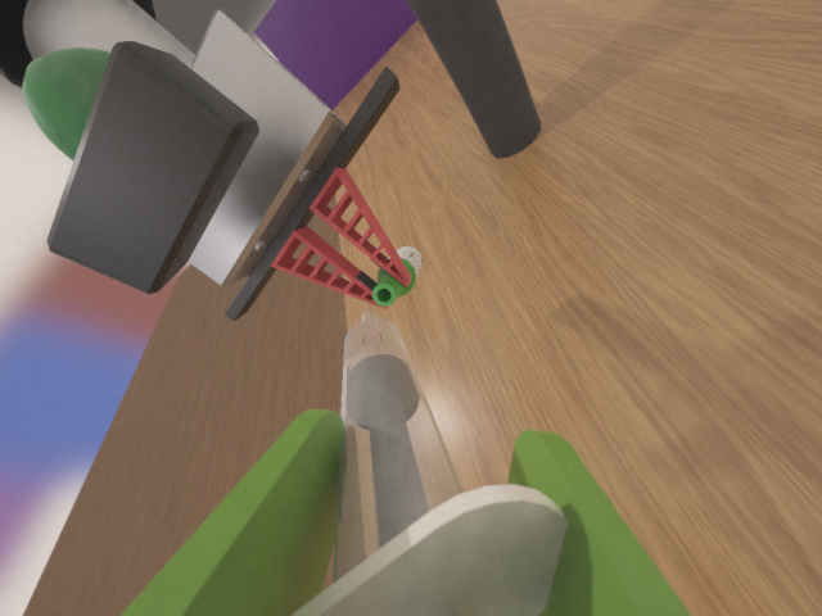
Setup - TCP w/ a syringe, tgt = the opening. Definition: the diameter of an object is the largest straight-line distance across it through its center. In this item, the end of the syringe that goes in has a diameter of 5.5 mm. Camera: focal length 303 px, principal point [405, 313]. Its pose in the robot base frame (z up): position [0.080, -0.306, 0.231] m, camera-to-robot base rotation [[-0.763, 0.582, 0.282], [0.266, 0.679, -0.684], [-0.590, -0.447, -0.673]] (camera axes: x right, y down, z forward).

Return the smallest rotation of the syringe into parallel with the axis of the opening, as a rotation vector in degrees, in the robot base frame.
[10, 7, -10]
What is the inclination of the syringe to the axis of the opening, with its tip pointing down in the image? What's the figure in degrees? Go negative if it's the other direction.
0
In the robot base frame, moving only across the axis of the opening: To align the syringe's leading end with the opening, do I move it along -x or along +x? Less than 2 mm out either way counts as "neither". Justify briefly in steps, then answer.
Move right ≈ 1.0 mm, along [-0.77, 0.36, -0.53]
Move down in the image ≈ -1.2 mm, along [0.64, 0.43, -0.64]
x: 1.0 × -0.77 + -1.2 × 0.64 = -1.5 mm
Final answer: neither
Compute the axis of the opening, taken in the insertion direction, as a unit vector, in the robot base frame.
[0.00, -0.83, -0.56]
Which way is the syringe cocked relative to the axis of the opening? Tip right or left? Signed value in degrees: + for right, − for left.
-16
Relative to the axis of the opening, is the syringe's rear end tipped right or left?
right
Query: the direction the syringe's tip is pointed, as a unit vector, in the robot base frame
[0.21, -0.90, -0.39]
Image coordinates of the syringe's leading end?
[368, 316]
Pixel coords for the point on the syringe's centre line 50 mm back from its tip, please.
[383, 400]
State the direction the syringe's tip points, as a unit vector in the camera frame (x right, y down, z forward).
[-0.17, -0.31, 0.93]
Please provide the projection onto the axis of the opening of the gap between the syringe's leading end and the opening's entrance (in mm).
24.5 mm
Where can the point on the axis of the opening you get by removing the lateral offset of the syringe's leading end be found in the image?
[371, 313]
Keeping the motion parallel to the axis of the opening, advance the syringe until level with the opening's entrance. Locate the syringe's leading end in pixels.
[381, 298]
